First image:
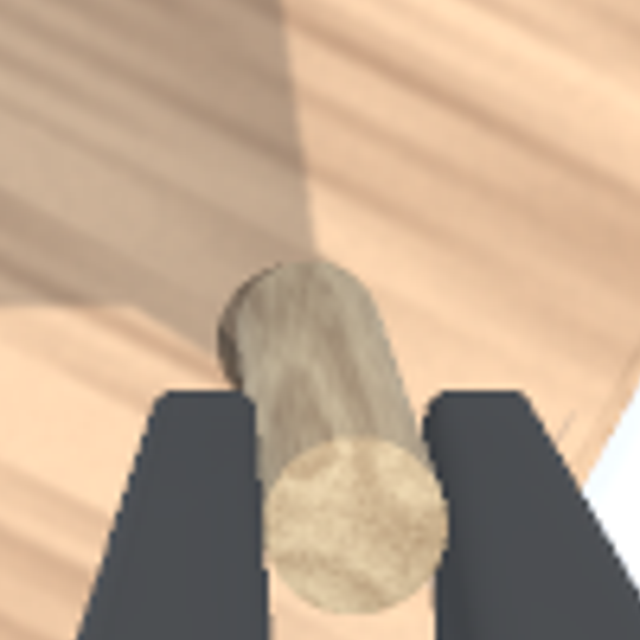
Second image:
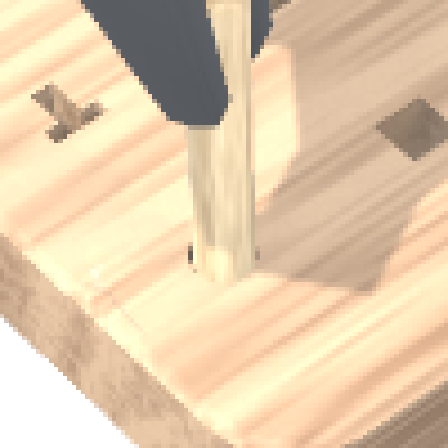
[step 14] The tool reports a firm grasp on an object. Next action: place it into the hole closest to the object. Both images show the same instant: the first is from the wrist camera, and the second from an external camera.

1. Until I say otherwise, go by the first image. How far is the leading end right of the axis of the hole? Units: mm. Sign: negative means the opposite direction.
0.6

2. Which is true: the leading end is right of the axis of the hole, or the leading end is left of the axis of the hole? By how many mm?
0.6 mm right

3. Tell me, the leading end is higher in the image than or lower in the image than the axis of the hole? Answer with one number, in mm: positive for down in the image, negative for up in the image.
-0.4

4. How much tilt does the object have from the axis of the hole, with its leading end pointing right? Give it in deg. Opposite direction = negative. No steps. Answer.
0.0

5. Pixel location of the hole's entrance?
(296, 342)

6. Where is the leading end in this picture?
(309, 333)

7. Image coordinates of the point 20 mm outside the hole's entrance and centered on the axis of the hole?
(316, 435)

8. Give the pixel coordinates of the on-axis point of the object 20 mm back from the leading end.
(331, 425)

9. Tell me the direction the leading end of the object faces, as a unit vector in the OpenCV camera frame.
[0.00, -0.22, 0.98]

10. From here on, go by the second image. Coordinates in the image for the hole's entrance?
(222, 255)

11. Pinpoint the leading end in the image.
(224, 259)

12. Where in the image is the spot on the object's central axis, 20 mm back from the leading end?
(219, 121)

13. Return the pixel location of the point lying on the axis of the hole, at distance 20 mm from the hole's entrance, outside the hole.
(217, 117)

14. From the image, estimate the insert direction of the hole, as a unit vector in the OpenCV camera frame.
[0.00, 0.54, 0.84]

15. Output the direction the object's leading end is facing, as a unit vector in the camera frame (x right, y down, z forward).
[0.00, 0.54, 0.84]

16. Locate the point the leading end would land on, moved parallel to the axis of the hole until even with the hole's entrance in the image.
(224, 260)

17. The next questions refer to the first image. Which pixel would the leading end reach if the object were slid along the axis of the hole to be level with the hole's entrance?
(309, 332)
